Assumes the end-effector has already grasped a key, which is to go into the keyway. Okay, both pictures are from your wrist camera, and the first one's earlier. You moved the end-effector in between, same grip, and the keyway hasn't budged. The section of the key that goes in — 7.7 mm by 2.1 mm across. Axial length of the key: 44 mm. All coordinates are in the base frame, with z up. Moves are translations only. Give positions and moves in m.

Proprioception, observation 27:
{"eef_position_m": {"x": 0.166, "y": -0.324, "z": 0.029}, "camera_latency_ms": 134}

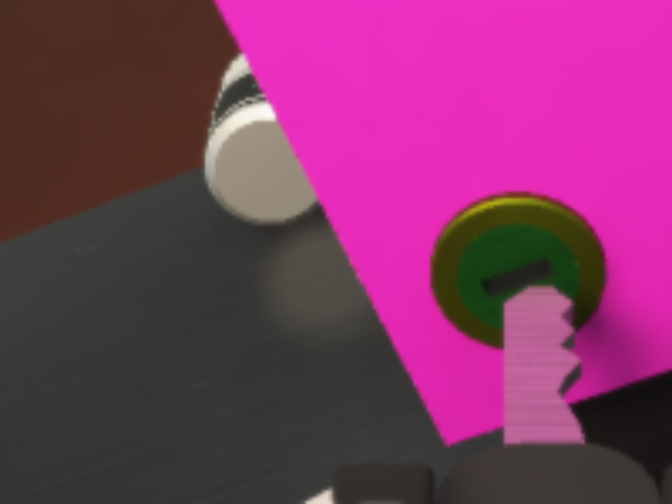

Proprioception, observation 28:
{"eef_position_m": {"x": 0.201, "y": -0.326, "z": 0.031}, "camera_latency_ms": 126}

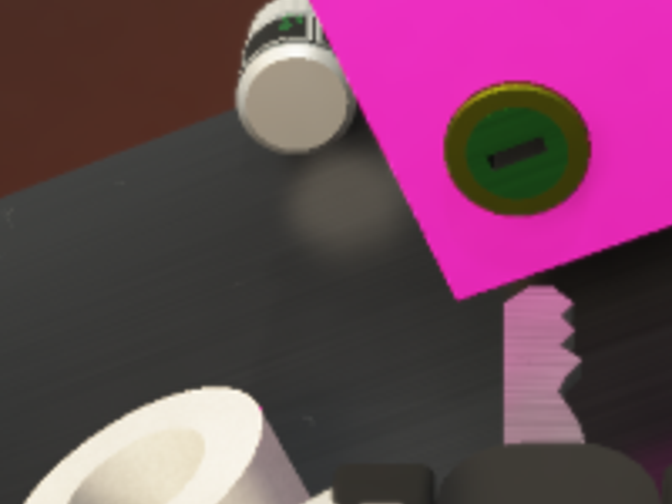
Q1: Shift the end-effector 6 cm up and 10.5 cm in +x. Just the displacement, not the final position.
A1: {"x": 0.105, "y": 0.000, "z": 0.060}

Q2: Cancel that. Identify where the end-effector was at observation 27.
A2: {"x": 0.166, "y": -0.324, "z": 0.029}
